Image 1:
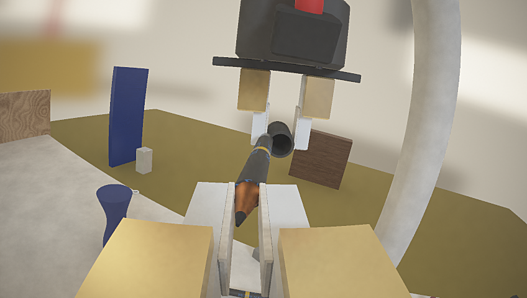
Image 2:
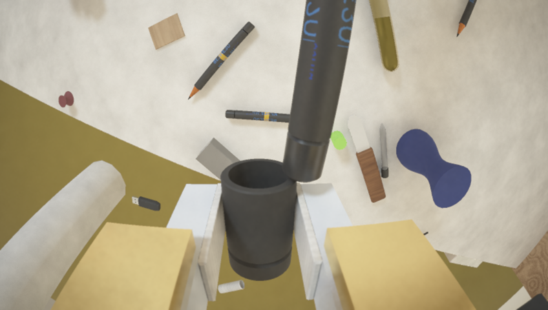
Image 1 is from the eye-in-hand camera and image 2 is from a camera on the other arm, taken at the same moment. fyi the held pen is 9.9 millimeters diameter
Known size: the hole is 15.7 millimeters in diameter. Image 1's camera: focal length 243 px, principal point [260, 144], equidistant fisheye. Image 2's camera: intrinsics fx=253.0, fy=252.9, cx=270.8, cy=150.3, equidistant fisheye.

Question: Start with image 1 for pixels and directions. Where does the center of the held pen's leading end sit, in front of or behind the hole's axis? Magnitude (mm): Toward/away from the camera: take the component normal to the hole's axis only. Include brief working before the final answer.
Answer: Image 1: leading end at [265, 140], hole at [280, 144]
Image 2: leading end at [301, 173], hole at [258, 173]
Let g be the gap along the axis, d the offset away from image 1's camera, and s the offset to the right in image 1
s ≈ -9.3 mm
In image 1 it looks -5.4 mm out along the axis: 0.32 g + 0.94 d + 0.08 s = -5.4
In image 2 it looks -0.2 mm out along the axis: 0.89 g + 0.43 d - 0.12 s = -0.2
Solving: g = 1.1 mm, d = -5.3 mm
Final answer: In front, 5.3 mm
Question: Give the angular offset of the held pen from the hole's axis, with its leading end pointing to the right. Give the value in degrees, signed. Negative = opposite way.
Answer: 3
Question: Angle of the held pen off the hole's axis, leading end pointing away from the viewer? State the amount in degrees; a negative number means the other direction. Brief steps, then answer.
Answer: Leading end at [265, 140]
50 mm back along its center line: [259, 159]
If it were straight, that would be at [268, 171]
The difference has a component of 12.7 px toward the viewer
At about 1.93 px/mm, that's 12.7 / 1.93 = 6.6 mm
Its back end leans asin(6.6 / 50) = 8° that way, so its leading end points away from the viewer
Final answer: 8
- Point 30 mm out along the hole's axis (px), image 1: [284, 161]
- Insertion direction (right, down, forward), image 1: [0.00, -0.31, 0.95]
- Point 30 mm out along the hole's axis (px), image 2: [258, 50]
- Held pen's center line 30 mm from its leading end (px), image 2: [324, 48]
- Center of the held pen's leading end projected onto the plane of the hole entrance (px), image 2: [301, 177]
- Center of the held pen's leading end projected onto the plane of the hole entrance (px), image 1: [265, 139]
